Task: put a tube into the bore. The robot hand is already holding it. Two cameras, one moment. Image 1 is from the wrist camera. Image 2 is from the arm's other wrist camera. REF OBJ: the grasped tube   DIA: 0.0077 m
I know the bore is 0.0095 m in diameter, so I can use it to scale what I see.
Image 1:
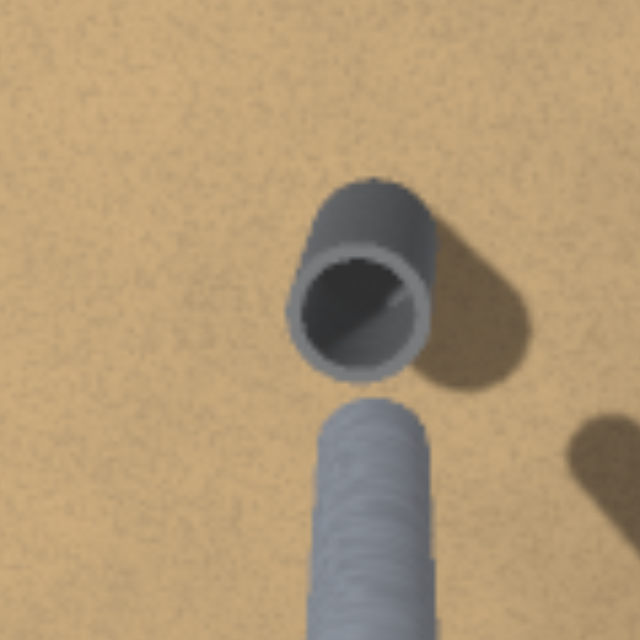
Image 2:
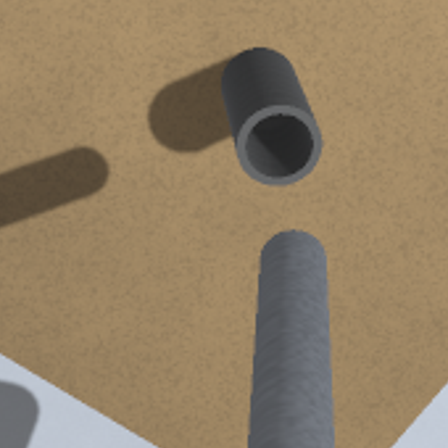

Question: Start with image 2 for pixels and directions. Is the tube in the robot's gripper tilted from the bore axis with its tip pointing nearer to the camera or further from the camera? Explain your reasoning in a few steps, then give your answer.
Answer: Tip at (293, 260)
30 mm back along its center line: (291, 400)
If it were straight, that would be at (334, 401)
The difference has a component of 12.4 px nearer to the camera
At about 9.15 px/mm, that's 12.4 / 9.15 = 1.4 mm
Its rear end leans asin(1.4 / 30) = 3° that way, so its tip points further from the camera
Final answer: further
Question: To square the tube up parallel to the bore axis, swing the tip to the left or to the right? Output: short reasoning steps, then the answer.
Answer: Tip at (293, 260)
30 mm back along its center line: (291, 400)
If it were straight, that would be at (334, 401)
The difference has a component of 40.7 px to the left
At about 10.66 px/mm, that's 40.7 / 10.66 = 3.8 mm
Its rear end leans asin(3.8 / 30) = 7° that way, so its tip points to the right
Final answer: left
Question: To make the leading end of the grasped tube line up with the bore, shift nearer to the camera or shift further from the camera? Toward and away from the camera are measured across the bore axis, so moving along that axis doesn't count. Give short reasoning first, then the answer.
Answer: Image 2: tip at (293, 260), bore at (279, 146)
Image 1: tip at (373, 448), bore at (358, 314)
Let g be the gap along the axis, d the offset away from image 2's camera, and s the offset to the right in image 2
s ≈ -2.7 mm
In image 2 it looks 13.1 mm out along the axis: 0.38 g + 0.92 d + 0.02 s = 13.1
In image 1 it looks 8.8 mm out along the axis: 0.26 g - 0.73 d - 0.63 s = 8.8
Solving: g = 31.2 mm, d = 1.4 mm
Final answer: nearer
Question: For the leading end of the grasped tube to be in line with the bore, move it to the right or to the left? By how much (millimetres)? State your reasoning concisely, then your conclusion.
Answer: Tip at (293, 260), bore at (279, 146)
Gap along the axis ≈ 31.2 mm
Pushed straight in, it lands at (263, 160)
Its miss has a component of 19.3 px to the left
Scale that way ≈ 7.25 px/mm
Offset = 19.3 / 7.25 = 2.7 mm
Final answer: 2.7 mm right
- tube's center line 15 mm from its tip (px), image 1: (372, 550)
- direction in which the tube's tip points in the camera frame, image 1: [-0.04, -0.28, 0.96]
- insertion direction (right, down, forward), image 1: [0.00, -0.15, 0.99]
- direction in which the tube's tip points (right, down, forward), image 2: [-0.04, -0.28, 0.96]
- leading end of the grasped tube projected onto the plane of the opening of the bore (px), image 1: (390, 329)
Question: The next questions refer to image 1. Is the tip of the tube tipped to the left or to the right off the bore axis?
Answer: left
